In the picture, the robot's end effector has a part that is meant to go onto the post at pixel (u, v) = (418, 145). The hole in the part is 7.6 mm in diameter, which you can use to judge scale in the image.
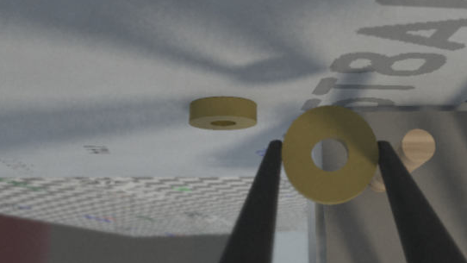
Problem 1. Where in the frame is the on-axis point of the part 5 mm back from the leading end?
[330, 153]
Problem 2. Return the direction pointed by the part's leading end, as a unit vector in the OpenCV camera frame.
[-0.01, 0.31, 0.95]
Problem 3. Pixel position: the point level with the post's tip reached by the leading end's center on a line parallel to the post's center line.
[328, 157]
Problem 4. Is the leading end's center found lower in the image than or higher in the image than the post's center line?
lower
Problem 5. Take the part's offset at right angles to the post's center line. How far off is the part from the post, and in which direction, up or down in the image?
2.7 mm down
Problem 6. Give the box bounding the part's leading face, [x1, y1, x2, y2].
[282, 111, 375, 204]
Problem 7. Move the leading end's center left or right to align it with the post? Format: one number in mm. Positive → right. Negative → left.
+19.2
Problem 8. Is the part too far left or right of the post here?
left
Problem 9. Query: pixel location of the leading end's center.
[329, 156]
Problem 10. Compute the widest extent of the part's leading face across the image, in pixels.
94
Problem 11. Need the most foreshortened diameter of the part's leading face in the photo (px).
93
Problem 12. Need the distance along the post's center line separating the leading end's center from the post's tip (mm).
0.7
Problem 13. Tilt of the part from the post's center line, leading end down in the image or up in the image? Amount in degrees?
1° up
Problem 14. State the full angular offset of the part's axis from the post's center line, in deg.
3
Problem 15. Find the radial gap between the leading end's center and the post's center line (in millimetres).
19.4
